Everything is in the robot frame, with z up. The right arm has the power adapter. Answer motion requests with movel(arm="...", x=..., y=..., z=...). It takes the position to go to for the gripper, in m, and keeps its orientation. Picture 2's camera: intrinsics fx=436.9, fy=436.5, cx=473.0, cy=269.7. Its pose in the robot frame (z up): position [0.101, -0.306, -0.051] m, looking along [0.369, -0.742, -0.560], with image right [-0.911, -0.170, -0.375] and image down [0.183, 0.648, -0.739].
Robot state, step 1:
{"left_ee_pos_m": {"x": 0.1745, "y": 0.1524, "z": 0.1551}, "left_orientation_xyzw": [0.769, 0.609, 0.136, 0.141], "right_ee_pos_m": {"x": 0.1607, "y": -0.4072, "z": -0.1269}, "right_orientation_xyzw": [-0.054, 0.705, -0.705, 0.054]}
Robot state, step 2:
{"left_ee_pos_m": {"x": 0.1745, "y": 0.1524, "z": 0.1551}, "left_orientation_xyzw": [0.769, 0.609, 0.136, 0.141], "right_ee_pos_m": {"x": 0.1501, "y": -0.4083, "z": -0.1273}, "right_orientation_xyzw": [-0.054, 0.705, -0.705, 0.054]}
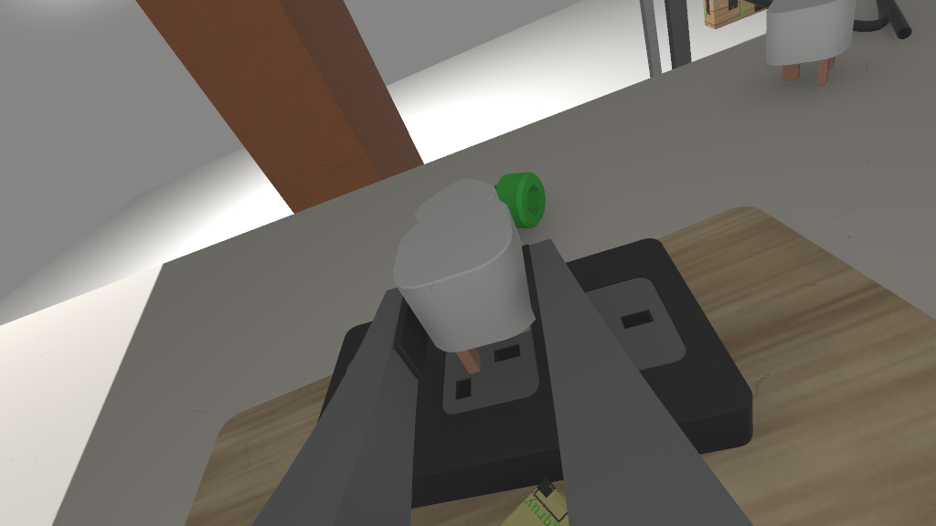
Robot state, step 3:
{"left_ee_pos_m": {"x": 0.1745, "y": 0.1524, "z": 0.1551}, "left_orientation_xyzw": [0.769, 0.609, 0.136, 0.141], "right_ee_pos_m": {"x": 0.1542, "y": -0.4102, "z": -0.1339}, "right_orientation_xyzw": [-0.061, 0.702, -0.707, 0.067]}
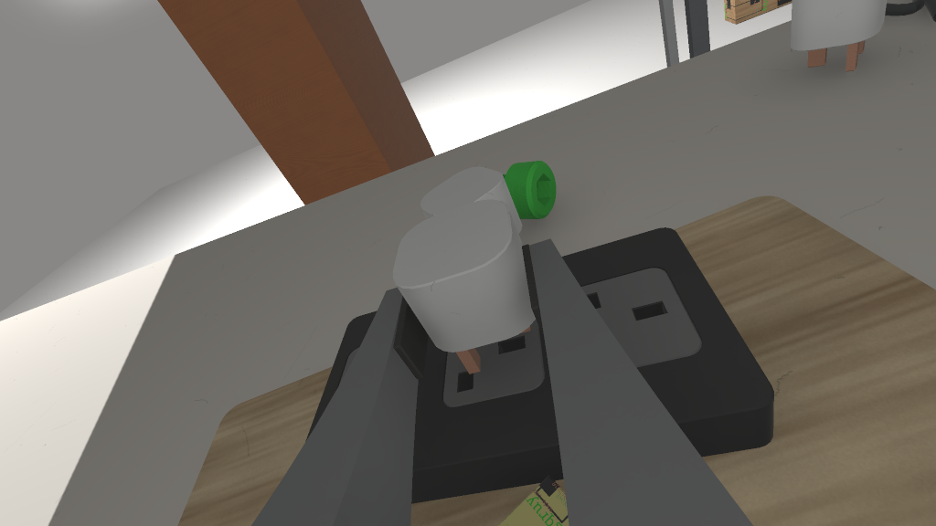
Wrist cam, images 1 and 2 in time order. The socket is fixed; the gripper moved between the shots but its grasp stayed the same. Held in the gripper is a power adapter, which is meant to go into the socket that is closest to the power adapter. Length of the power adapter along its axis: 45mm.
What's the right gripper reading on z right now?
-0.1339 m
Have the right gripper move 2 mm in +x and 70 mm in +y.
movel(arm="right", x=0.1562, y=-0.3402, z=-0.1339)
